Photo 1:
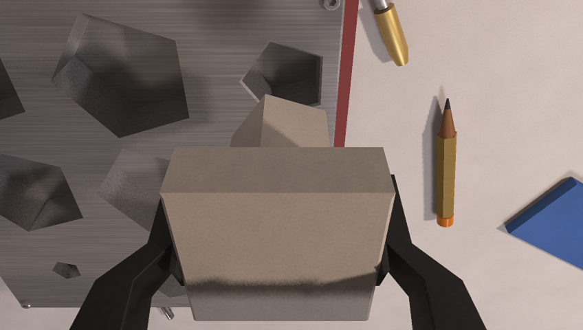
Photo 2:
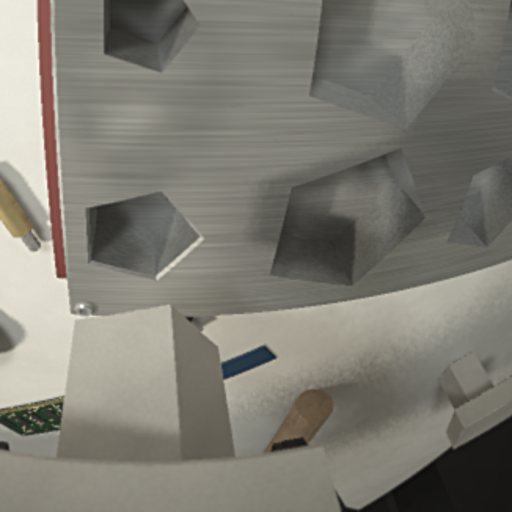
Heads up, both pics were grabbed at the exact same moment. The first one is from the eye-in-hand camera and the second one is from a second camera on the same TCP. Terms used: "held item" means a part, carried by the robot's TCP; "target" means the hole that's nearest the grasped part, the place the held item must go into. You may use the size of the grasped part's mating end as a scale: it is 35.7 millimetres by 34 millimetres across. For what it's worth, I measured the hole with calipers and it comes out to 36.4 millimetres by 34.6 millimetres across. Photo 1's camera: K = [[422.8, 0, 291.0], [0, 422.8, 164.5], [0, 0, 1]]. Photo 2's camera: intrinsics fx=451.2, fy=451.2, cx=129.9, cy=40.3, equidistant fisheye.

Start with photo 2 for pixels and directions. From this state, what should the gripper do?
It's lined up and straight, so slide it straight in.
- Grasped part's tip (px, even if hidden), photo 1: (283, 134)
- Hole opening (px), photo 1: (284, 81)
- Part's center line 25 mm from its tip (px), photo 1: (281, 179)
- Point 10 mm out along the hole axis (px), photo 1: (284, 93)
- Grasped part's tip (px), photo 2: (140, 345)
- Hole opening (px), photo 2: (139, 239)
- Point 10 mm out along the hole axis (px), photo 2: (139, 260)
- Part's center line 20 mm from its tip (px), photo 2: (141, 414)
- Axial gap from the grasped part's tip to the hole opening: 40.9 mm
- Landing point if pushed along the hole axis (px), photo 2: (140, 239)
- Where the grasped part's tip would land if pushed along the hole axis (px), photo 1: (284, 81)
